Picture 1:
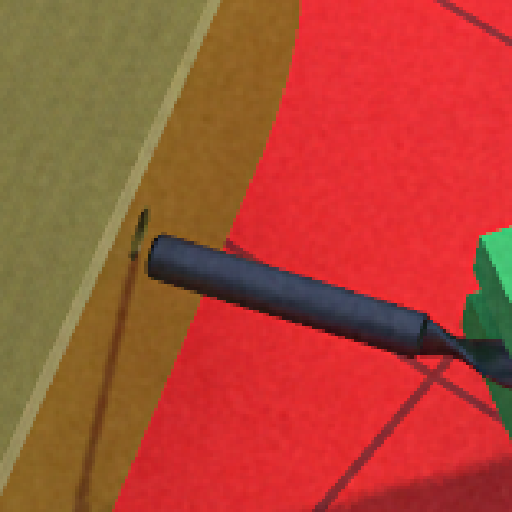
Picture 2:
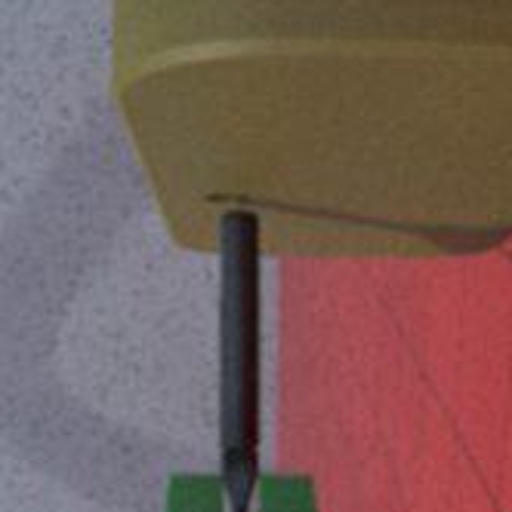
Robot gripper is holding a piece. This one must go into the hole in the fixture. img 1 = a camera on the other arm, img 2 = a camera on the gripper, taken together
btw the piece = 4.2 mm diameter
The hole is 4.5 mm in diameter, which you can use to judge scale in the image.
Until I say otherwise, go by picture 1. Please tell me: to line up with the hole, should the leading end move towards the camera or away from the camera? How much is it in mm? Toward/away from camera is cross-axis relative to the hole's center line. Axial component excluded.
0.6 mm towards
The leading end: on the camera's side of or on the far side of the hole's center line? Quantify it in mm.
0.6 mm to the far side
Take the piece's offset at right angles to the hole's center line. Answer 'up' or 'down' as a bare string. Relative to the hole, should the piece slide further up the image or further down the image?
up
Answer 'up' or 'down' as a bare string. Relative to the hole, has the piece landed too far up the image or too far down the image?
down
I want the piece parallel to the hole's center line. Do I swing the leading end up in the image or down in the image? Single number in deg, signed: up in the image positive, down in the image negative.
0
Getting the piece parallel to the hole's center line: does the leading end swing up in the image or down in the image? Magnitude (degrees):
0 degrees
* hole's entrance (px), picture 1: [139, 233]
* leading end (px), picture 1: [151, 254]
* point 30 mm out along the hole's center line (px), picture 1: [469, 332]
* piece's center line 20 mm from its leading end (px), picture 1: [369, 320]
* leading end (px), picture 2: [239, 213]
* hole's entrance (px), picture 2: [227, 198]
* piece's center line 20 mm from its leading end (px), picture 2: [239, 402]
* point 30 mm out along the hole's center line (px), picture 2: [226, 485]
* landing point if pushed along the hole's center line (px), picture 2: [239, 200]
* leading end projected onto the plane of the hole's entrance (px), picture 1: [136, 249]
